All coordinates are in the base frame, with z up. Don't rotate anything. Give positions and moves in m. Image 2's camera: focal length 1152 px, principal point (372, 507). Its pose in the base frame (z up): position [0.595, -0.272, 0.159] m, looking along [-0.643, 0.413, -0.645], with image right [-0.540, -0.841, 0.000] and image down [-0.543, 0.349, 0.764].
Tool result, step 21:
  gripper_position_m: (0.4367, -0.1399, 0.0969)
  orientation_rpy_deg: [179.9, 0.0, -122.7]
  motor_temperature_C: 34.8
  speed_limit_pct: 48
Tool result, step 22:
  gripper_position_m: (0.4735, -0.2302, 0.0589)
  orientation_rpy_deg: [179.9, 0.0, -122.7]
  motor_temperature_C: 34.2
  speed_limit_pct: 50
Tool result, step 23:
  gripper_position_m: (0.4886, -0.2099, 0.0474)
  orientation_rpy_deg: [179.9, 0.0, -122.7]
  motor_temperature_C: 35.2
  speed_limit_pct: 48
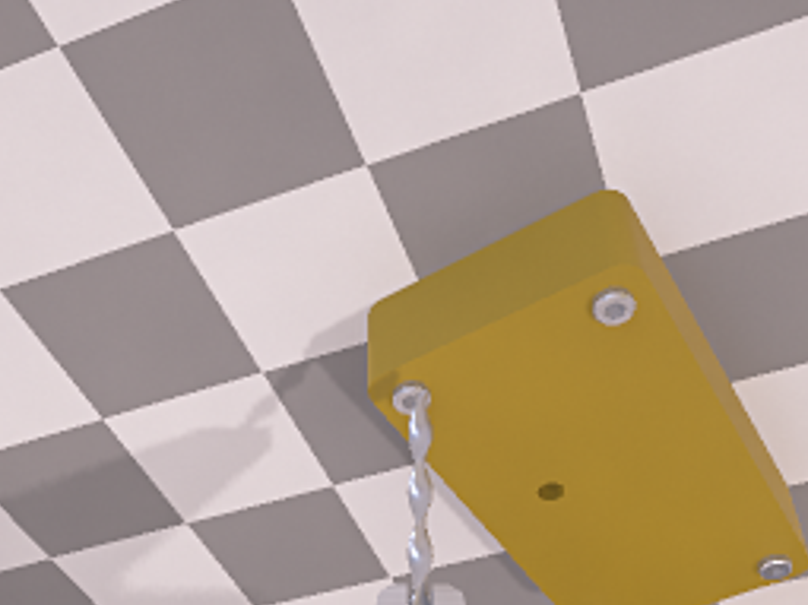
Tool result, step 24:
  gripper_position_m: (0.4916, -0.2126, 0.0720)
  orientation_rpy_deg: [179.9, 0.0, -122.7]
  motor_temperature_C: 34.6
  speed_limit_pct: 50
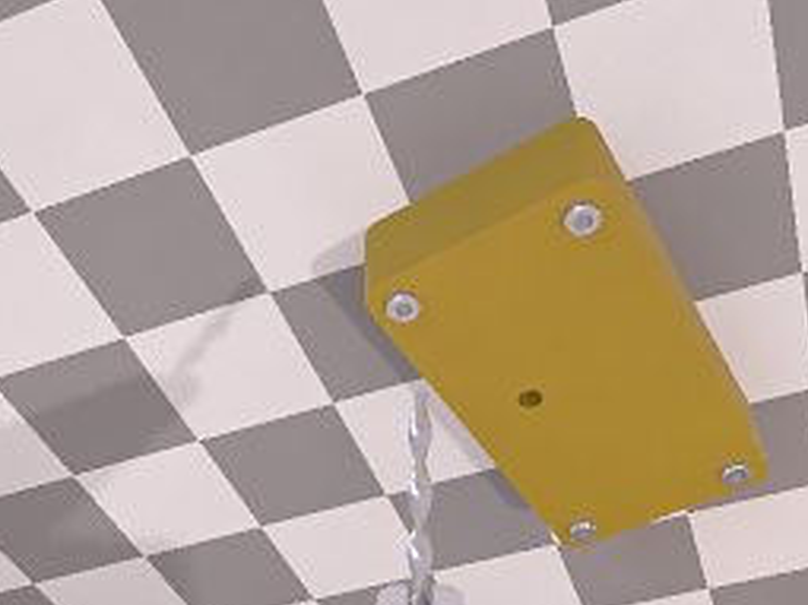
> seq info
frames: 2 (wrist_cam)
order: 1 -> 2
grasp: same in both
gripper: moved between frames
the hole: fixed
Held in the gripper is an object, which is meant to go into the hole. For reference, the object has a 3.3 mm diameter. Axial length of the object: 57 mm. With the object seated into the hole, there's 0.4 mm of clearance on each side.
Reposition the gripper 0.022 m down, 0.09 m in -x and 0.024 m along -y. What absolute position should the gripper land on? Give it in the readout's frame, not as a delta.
(0.4016, -0.2366, 0.0500)
